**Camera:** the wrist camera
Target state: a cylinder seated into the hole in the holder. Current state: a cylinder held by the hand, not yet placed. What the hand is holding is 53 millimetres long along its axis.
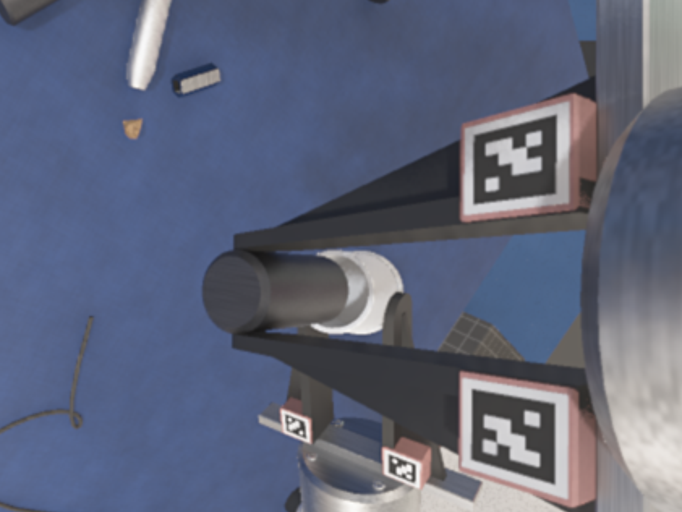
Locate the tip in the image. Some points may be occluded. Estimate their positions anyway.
(317, 289)

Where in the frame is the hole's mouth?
(331, 291)

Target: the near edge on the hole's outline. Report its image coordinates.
(369, 292)

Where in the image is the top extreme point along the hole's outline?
(332, 254)

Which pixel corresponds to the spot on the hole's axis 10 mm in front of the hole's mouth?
(320, 291)

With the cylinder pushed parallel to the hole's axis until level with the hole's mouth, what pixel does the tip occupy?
(347, 290)

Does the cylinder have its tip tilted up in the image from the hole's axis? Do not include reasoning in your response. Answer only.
yes

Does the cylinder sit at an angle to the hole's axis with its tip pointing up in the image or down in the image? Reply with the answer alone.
up

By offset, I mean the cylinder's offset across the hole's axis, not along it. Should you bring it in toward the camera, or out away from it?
Out away from it

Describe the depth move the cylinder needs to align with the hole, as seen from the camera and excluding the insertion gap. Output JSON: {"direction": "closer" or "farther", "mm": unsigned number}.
{"direction": "farther", "mm": 7}

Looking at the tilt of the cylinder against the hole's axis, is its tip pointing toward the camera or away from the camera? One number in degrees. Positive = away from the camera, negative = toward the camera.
-2

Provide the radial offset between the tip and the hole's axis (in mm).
7 mm
